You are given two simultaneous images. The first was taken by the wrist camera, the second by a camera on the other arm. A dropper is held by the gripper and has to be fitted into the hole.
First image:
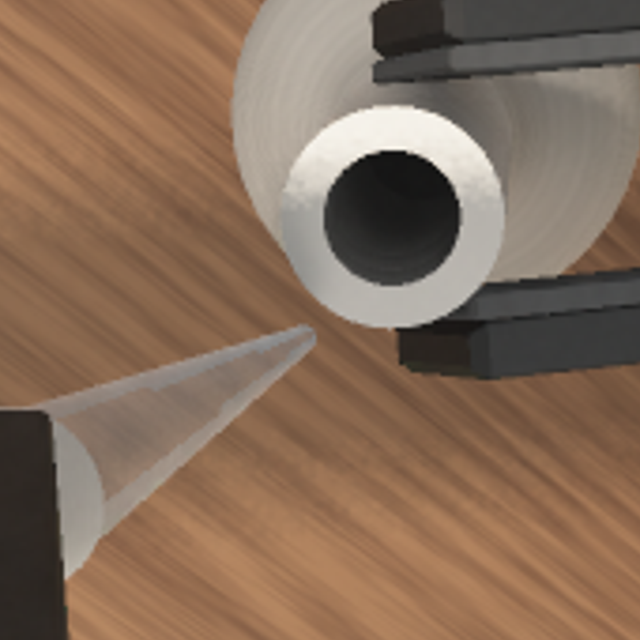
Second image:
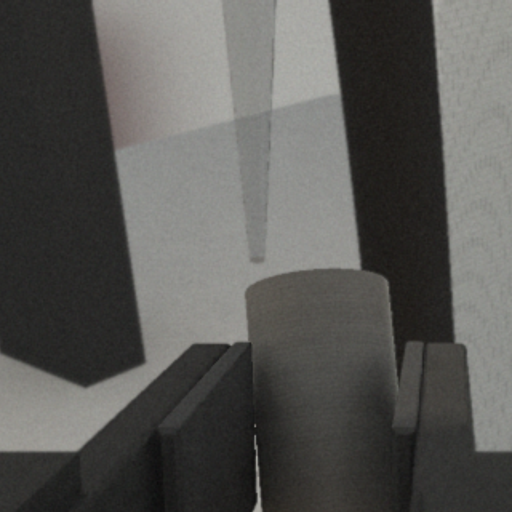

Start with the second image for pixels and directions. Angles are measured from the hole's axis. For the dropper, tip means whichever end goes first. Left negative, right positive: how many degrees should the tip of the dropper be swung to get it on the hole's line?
2°

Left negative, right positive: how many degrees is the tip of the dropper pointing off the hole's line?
-2°

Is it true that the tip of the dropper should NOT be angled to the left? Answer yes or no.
yes

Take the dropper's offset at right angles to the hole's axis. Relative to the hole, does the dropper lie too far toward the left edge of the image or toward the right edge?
It lies too far toward the left edge.

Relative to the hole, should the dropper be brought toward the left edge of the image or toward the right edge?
It should be brought toward the right edge.

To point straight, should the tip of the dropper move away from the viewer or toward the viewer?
away

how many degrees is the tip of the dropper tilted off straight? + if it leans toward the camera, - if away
+12°

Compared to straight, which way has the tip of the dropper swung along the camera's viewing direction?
Toward the camera

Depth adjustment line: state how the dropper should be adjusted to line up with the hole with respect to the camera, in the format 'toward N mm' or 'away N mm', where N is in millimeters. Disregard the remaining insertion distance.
toward 7.2 mm

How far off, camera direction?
7.2 mm too far from the camera.

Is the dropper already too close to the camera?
No
